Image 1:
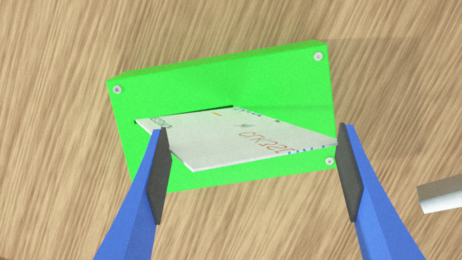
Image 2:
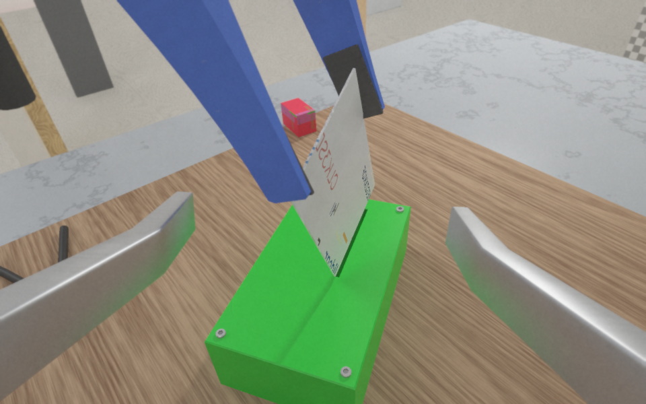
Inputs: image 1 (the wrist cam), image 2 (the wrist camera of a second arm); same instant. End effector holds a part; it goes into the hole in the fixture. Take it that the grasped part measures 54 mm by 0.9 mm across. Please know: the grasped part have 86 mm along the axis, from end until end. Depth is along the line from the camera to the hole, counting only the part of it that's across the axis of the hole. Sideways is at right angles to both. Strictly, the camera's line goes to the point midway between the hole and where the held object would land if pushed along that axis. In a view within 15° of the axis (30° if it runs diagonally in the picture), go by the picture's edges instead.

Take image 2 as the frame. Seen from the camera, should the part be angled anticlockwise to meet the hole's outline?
Yes
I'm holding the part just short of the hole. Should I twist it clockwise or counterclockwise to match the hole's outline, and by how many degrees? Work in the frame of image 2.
Counterclockwise, 7 degrees.
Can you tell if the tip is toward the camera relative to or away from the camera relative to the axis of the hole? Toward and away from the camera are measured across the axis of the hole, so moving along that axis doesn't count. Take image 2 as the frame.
Toward
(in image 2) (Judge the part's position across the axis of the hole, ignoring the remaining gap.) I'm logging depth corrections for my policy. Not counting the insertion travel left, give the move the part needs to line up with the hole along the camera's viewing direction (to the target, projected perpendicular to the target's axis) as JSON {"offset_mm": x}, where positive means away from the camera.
{"offset_mm": 6}
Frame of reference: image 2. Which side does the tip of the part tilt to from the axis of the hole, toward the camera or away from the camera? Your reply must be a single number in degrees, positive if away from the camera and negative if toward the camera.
+25
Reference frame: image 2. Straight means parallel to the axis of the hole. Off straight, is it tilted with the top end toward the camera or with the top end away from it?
Top toward
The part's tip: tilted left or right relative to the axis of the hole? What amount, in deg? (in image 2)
Right, 7 degrees
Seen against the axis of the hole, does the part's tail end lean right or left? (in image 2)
Left
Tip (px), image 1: (189, 113)
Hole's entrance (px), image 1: (183, 114)
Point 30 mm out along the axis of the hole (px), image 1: (174, 130)
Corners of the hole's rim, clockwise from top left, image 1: (134, 120), (232, 105), (232, 108), (135, 124)
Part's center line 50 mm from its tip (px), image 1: (229, 133)
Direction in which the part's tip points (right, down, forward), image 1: [-0.41, -0.18, 0.89]
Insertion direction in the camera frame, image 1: [0.02, -0.27, 0.96]
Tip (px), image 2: (355, 228)
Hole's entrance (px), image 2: (352, 239)
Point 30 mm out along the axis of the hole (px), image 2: (352, 196)
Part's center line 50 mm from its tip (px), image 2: (340, 181)
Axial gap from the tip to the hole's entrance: 1.4 cm
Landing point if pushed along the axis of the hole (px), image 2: (355, 248)
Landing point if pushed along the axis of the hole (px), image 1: (192, 107)
